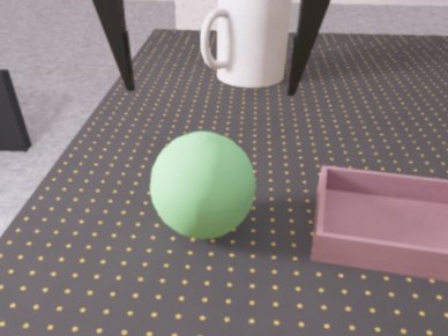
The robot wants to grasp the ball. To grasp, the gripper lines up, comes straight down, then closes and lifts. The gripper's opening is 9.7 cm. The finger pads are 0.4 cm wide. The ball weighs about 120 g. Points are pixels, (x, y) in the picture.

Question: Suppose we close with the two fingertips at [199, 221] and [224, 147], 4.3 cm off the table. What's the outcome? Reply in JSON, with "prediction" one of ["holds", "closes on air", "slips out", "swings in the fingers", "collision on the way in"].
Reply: {"prediction": "holds"}
